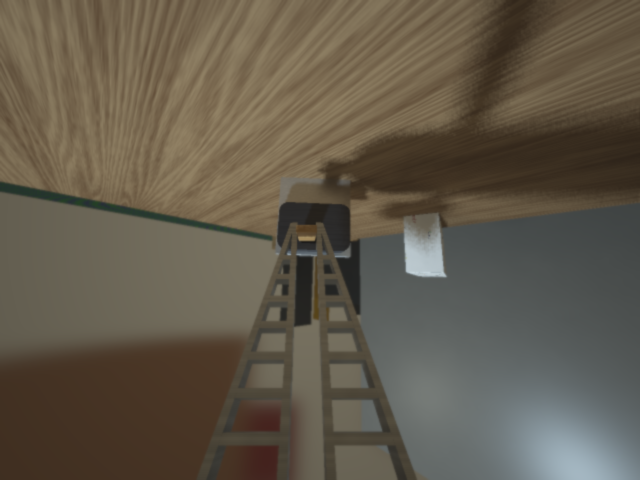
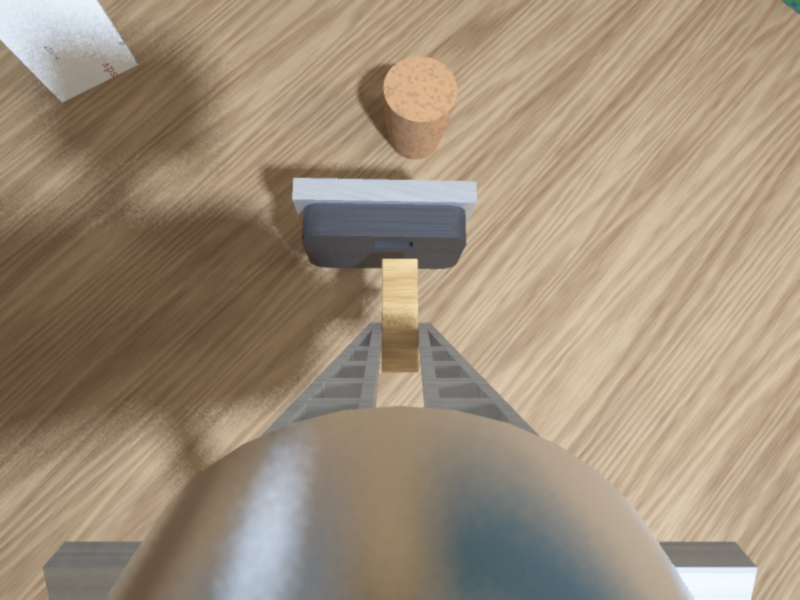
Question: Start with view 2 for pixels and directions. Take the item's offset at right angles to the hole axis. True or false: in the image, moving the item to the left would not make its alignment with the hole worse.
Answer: True
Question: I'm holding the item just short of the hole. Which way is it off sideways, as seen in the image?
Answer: Right.
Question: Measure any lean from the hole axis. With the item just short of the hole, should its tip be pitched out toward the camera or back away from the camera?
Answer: Out toward the camera
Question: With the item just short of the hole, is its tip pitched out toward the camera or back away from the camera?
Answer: Back away from the camera
